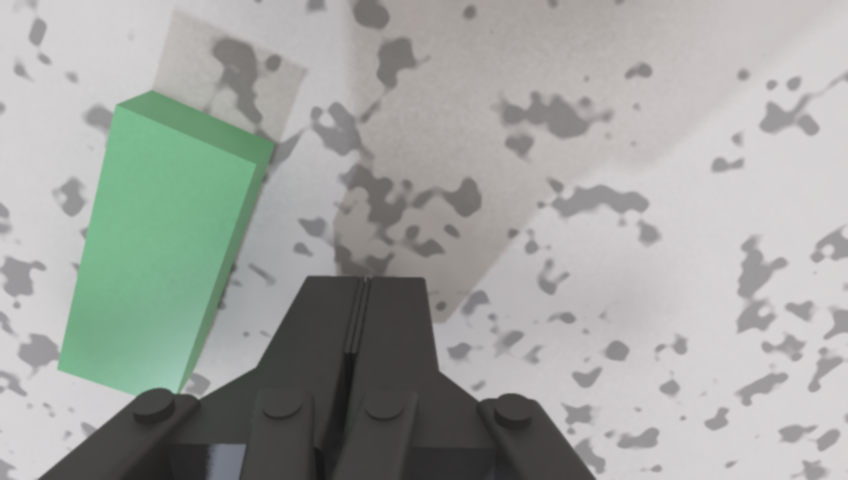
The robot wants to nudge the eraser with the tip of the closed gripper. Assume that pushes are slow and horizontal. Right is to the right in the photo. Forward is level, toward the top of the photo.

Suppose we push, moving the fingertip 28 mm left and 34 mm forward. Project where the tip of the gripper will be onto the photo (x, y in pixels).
(183, 150)

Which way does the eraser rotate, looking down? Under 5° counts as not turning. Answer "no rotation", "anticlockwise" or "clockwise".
anticlockwise
